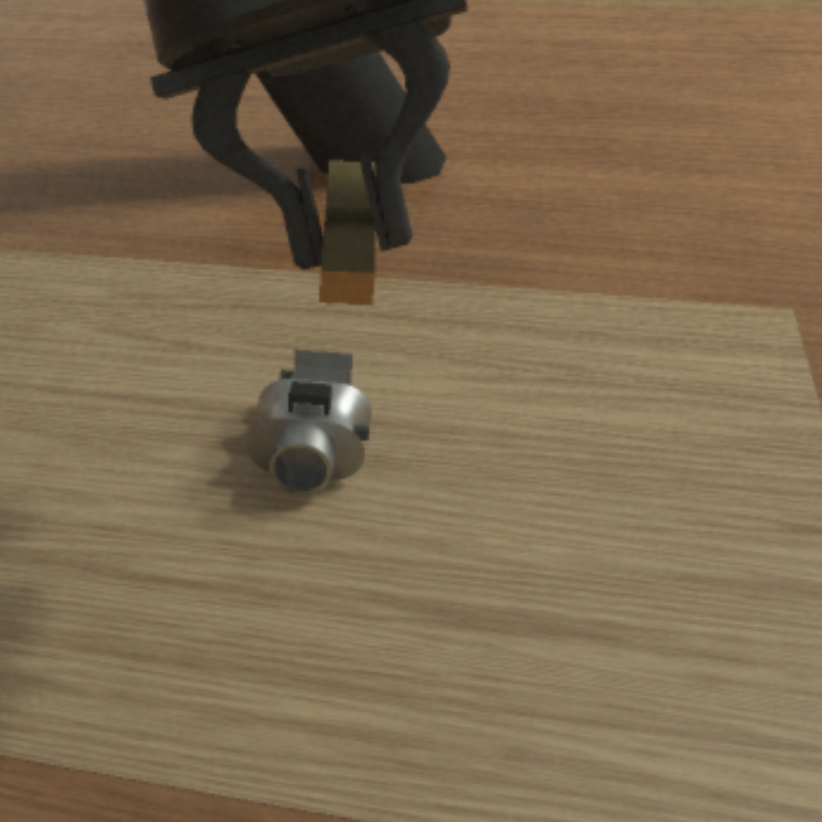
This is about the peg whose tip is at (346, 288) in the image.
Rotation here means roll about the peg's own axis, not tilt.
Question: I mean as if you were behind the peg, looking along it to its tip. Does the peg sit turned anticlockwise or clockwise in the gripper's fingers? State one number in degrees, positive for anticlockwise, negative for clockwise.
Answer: 18
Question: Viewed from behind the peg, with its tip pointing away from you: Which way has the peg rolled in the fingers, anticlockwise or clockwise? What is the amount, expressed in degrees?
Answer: 18° anticlockwise
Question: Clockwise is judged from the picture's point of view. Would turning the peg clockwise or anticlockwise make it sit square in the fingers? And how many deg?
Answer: 18° anticlockwise
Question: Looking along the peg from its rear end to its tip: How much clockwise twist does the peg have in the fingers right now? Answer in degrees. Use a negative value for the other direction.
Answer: -18
